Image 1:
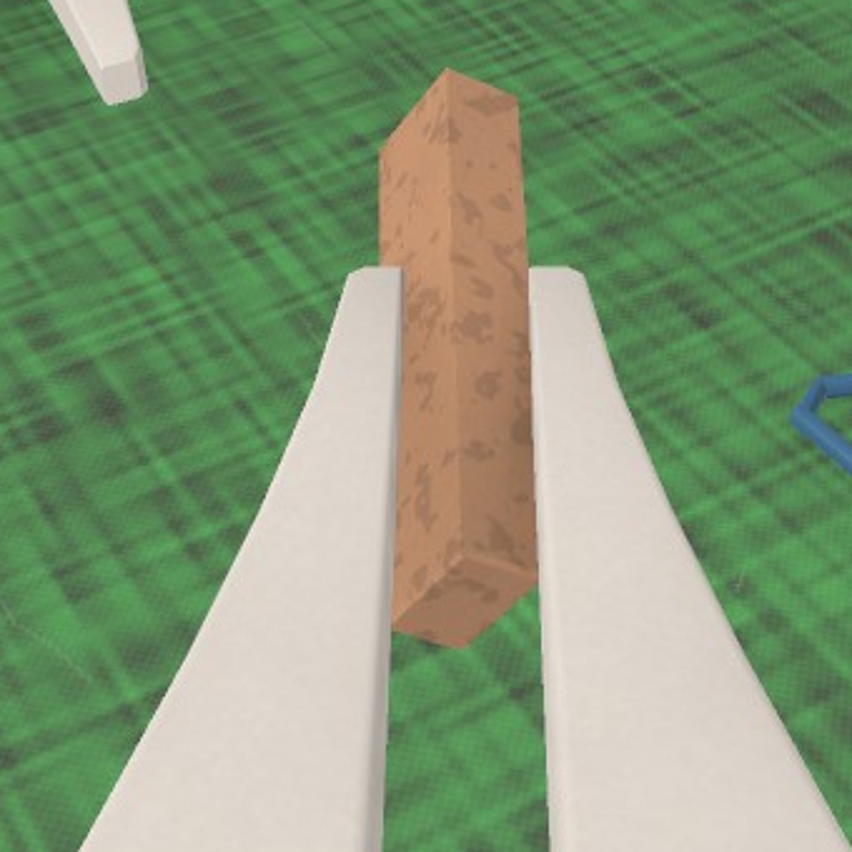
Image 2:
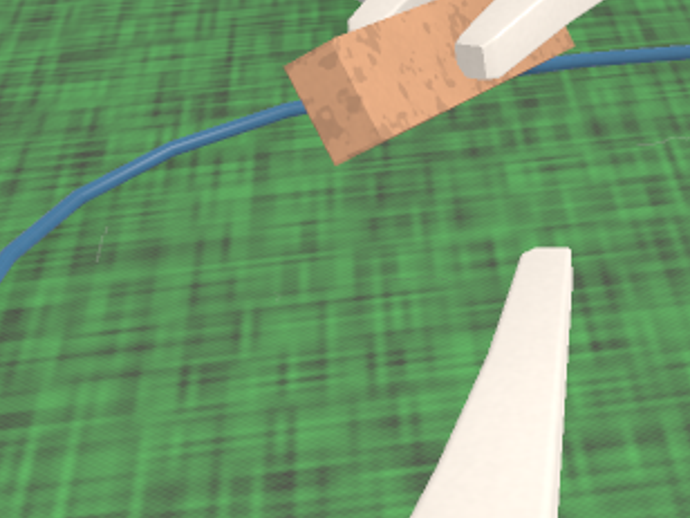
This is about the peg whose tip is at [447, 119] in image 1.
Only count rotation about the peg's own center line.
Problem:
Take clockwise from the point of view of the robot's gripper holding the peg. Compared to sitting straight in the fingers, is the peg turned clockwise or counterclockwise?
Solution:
clockwise

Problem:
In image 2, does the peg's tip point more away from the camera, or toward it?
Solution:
toward
